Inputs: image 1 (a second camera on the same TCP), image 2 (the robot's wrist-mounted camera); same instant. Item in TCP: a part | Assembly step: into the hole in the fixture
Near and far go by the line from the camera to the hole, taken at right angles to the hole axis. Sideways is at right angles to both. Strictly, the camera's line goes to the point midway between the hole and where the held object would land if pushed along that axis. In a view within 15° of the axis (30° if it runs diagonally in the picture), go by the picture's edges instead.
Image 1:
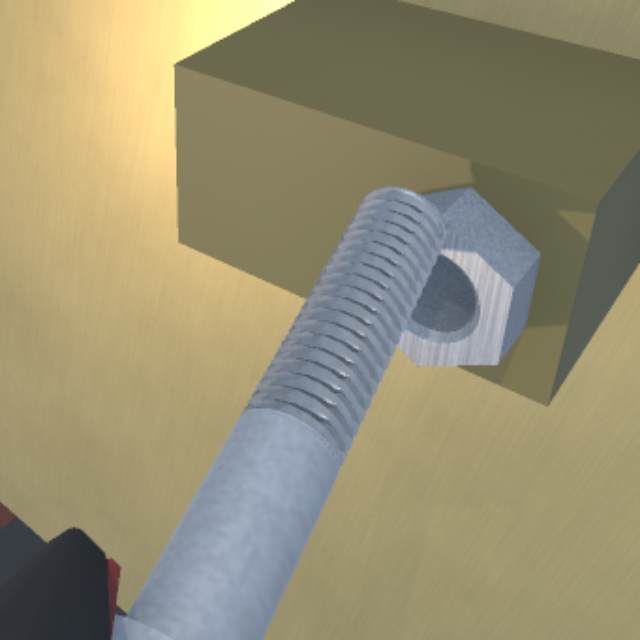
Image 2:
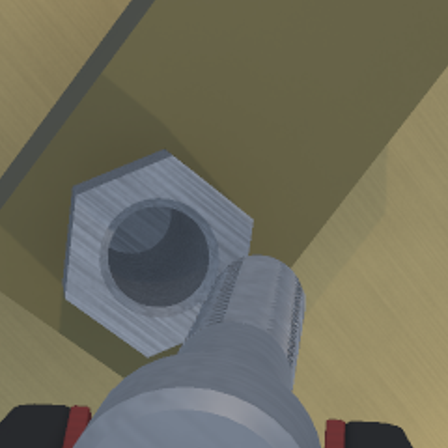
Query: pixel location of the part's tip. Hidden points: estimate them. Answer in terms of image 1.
(403, 221)
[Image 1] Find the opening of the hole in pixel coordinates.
(428, 295)
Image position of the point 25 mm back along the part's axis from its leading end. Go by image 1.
(350, 324)
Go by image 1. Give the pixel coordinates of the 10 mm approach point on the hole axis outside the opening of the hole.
(402, 324)
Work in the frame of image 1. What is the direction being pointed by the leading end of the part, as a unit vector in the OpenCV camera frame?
[0.45, -0.62, 0.64]
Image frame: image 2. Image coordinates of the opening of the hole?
(160, 258)
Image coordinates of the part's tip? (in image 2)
(258, 300)
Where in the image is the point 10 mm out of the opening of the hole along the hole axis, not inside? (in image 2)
(166, 269)
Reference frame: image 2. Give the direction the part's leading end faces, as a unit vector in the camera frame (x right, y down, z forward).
[0.02, -0.32, 0.95]
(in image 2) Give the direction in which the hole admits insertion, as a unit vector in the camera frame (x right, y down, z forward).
[-0.22, -0.31, 0.92]
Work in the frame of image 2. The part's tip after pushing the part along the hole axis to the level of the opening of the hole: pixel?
(253, 295)
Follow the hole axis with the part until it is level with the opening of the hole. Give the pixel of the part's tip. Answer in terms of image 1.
(414, 210)
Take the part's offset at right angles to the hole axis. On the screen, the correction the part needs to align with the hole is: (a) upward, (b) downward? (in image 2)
(a) upward
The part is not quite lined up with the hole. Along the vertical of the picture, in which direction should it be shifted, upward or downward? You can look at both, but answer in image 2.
Upward
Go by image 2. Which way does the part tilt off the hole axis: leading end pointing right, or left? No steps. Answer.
right
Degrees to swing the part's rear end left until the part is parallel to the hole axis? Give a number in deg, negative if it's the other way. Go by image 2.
-14.2
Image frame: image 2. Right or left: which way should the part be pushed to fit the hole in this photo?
It should be pushed to the left.
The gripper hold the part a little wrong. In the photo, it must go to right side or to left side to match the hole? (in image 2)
Left side
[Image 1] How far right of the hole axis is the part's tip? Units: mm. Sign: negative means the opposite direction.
-12
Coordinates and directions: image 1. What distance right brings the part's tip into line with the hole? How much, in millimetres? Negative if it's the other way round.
12
